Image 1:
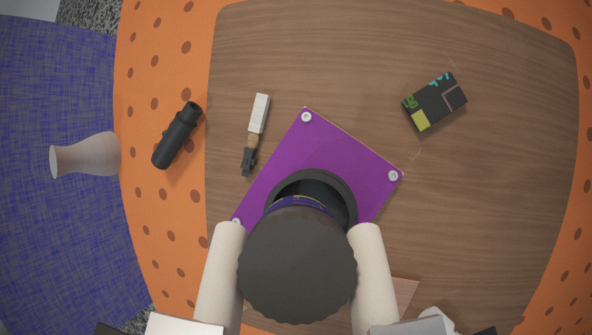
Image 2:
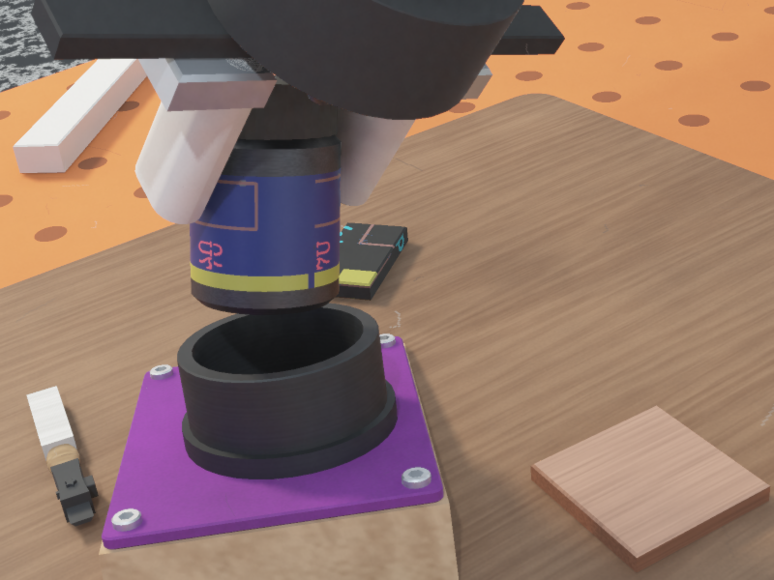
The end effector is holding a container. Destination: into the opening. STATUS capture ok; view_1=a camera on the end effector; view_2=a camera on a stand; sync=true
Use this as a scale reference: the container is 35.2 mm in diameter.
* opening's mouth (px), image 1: (308, 219)
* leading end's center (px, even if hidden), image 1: (297, 230)
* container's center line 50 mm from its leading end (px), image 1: (297, 274)
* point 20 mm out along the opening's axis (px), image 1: (302, 227)
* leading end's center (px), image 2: (265, 298)
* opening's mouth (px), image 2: (277, 338)
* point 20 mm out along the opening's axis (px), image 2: (265, 262)
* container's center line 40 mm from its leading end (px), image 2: (265, 131)
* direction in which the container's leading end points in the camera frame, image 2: [-0.02, 0.97, 0.23]
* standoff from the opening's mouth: 12.5 mm
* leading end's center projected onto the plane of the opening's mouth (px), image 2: (272, 346)
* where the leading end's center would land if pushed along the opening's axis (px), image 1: (301, 224)
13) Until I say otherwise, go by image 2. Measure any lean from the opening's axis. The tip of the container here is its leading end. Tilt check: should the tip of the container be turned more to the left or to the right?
right
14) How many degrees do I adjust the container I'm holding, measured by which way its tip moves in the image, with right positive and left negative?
9°
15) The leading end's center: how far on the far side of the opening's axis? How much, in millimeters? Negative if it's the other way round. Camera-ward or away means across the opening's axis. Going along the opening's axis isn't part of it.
-4.7
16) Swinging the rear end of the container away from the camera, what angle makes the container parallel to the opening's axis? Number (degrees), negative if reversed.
-5
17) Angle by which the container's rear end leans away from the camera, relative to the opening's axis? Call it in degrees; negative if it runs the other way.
5
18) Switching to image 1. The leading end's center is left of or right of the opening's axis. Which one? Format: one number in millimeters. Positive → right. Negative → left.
-3.7
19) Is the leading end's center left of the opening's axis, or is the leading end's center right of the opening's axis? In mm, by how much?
left, 3.7 mm
